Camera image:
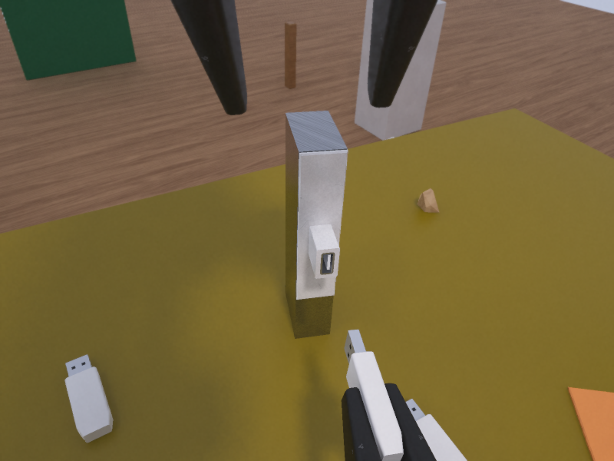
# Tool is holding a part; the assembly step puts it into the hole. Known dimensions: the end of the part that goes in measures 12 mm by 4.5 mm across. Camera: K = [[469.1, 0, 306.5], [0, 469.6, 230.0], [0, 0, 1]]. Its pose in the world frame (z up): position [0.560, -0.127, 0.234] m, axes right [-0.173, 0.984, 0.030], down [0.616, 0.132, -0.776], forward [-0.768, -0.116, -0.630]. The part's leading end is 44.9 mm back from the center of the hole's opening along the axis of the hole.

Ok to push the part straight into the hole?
No. Twist the part 3° anticlockwise, as seen from its rear end. Then slide it straight in.
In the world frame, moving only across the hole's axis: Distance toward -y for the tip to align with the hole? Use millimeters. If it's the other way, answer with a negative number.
0
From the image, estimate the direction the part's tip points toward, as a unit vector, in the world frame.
[-0.94, -0.35, 0.02]
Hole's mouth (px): [327, 263]
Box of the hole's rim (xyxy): [321, 253, 333, 273]
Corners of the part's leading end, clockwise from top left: [348, 329], [358, 328], [354, 347], [343, 348]
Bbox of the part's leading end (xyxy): [343, 328, 358, 348]
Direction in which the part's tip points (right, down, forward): [-0.18, -0.64, 0.75]
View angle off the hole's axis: 45°
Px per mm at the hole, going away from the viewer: 1.5
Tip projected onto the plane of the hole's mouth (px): [327, 263]
